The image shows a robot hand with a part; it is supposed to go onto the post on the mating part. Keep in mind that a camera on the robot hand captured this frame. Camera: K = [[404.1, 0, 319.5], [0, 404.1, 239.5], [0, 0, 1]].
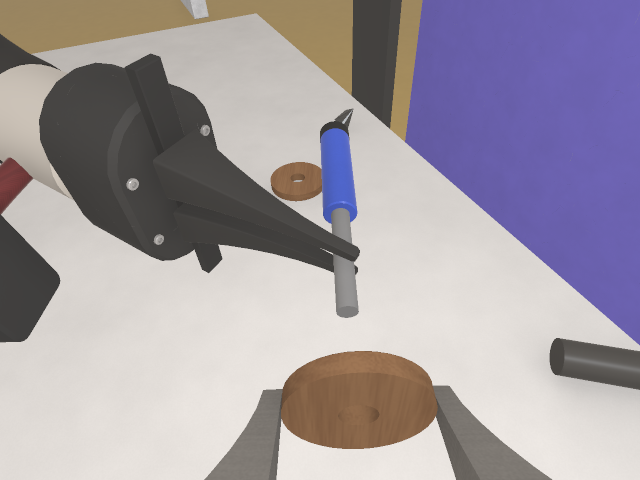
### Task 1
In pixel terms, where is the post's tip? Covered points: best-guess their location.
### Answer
[347, 312]
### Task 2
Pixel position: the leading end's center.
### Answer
[356, 394]
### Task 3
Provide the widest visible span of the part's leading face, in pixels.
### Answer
150 px
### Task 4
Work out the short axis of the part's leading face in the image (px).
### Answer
78 px
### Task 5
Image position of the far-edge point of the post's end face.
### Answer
[347, 317]
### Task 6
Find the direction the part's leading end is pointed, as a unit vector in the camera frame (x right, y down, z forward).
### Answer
[-0.01, -0.64, 0.77]
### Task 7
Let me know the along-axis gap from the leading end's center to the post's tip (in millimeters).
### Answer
29 mm
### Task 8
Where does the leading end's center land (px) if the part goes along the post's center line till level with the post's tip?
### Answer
[350, 312]
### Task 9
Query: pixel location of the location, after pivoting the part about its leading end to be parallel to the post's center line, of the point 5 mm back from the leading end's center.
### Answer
[358, 411]
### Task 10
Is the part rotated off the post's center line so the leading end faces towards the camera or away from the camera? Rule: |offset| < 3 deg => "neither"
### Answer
Away
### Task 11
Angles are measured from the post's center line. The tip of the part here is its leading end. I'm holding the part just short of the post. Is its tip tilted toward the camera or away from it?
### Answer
Away from the camera.
